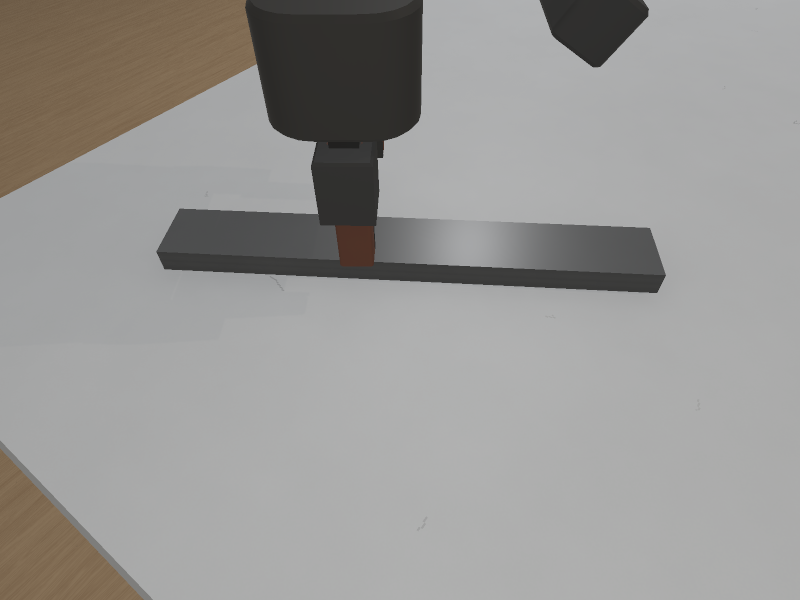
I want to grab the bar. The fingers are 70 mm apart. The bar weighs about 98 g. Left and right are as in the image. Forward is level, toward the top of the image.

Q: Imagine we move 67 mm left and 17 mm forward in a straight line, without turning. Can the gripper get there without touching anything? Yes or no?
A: Yes
